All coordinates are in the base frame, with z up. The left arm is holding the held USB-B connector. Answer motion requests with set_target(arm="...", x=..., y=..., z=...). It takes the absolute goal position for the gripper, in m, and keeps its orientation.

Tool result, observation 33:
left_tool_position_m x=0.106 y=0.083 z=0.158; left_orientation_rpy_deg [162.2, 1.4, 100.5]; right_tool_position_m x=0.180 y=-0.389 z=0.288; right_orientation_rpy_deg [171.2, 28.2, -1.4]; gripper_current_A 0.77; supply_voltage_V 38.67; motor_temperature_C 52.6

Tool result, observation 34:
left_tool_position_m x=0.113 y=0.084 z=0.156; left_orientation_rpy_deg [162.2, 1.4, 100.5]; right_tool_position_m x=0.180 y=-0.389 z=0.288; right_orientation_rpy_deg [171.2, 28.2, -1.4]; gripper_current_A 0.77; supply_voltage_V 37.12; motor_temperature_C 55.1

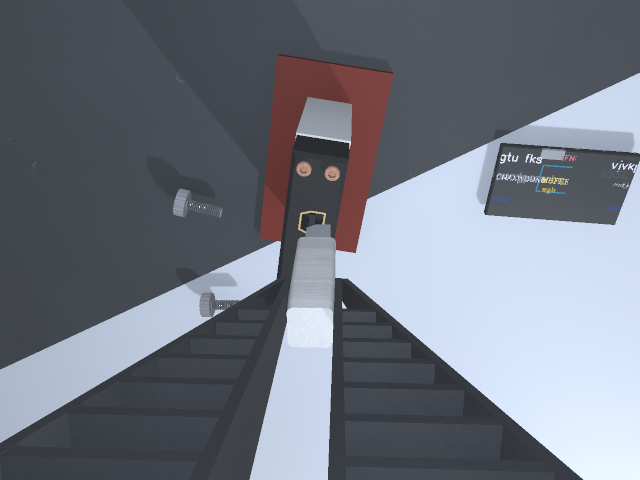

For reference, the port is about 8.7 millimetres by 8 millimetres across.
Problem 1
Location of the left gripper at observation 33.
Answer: x=0.106 y=0.083 z=0.158
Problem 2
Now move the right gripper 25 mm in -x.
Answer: set_target(arm="right", x=0.155, y=-0.389, z=0.288)
